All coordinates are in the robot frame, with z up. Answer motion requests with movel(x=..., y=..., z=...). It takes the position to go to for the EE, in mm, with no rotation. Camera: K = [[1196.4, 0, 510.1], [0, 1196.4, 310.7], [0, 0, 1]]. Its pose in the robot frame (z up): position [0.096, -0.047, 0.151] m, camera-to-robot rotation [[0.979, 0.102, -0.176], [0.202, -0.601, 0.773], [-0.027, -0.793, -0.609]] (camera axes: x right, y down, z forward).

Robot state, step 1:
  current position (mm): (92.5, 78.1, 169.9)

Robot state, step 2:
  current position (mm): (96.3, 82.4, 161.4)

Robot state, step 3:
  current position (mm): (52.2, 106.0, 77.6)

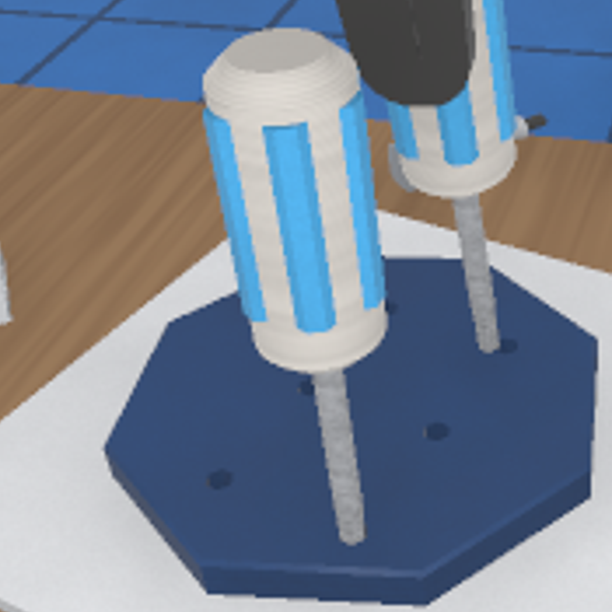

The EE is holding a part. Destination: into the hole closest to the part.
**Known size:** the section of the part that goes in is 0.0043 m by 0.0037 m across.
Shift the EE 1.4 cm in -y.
movel(x=52.2, y=92.0, z=77.6)
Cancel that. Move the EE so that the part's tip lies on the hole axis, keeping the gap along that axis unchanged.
movel(x=55.0, y=107.7, z=77.6)
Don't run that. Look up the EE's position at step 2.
(96.3, 82.4, 161.4)
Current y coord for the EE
106.0 mm
